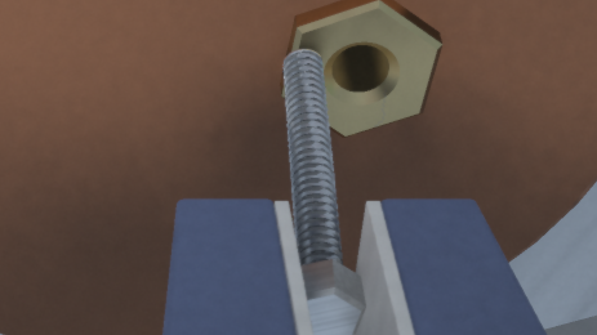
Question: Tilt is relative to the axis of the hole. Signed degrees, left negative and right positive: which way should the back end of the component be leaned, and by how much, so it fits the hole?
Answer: +2°
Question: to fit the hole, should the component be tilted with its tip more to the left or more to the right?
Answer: left
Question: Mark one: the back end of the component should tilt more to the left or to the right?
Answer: right
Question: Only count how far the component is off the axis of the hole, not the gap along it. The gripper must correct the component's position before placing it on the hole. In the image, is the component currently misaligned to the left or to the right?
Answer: To the left
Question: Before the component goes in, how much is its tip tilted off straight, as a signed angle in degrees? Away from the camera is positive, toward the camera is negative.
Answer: -7°
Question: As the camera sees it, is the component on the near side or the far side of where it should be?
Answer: the near side
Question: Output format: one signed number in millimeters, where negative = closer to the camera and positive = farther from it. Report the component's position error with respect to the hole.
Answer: -2.0
